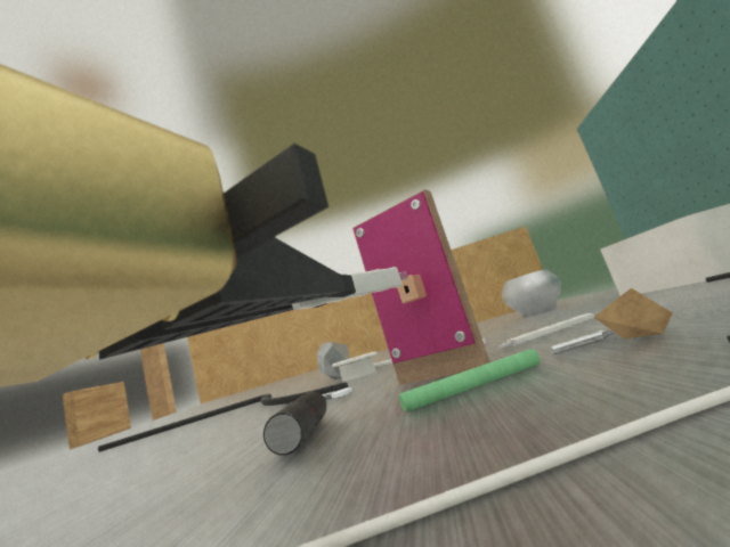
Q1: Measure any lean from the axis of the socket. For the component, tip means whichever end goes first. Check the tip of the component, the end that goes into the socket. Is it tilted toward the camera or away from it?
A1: Toward the camera
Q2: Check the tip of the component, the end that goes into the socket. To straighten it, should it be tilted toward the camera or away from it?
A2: Away from it
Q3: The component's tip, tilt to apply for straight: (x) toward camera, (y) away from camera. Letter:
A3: y
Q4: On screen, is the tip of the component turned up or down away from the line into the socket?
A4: up
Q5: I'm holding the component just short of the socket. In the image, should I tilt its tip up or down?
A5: Down
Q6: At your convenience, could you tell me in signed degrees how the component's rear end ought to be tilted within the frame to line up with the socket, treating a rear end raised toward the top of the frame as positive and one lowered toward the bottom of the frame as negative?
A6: +4.7°
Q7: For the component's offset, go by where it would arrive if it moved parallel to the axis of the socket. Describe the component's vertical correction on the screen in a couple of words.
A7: Move it down
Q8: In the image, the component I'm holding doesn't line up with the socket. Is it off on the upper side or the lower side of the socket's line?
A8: upper
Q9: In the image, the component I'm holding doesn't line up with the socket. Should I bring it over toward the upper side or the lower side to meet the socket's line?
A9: lower
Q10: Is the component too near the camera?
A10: Yes
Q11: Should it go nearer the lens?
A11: No
